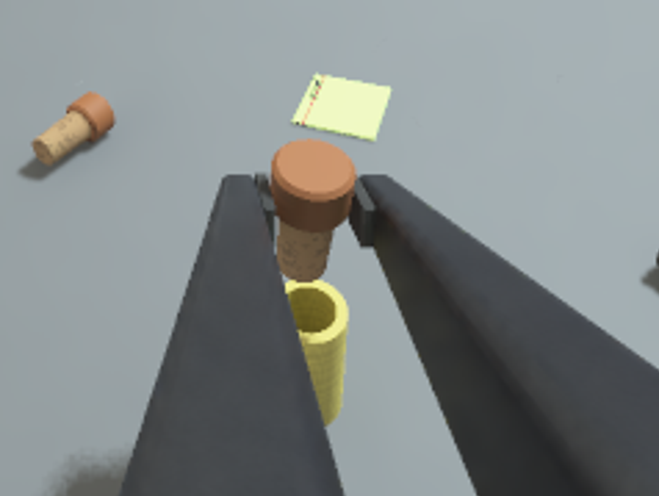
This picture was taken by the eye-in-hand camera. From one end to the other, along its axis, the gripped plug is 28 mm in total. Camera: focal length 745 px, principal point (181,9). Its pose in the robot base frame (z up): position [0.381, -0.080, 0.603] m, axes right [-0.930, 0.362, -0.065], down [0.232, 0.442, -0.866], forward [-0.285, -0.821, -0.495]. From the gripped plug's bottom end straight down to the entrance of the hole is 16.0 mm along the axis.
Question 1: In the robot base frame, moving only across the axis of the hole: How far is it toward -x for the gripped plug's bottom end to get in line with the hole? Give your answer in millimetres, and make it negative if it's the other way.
2.2
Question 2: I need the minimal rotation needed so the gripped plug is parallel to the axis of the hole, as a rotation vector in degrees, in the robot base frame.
[5, 2, 0]
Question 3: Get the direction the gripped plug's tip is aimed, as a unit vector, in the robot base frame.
[0.03, -0.09, -1.00]
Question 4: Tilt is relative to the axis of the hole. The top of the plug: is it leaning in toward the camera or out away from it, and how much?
In toward the camera, 4 degrees
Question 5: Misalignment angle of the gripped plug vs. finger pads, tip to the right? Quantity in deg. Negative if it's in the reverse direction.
0
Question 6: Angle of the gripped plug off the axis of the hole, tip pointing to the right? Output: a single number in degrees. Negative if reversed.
-4
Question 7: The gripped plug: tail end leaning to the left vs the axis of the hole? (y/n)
no
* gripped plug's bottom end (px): (301,261)
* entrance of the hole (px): (308,309)
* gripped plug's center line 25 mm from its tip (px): (312,176)
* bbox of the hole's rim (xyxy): [281, 286, 336, 333]
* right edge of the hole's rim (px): (337,311)
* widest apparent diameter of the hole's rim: 56 px
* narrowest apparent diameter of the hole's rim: 46 px
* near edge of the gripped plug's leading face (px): (300,282)
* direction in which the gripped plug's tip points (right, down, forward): [0.01, 0.83, 0.56]
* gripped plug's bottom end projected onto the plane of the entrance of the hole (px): (300,313)
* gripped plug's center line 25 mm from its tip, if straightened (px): (303,169)
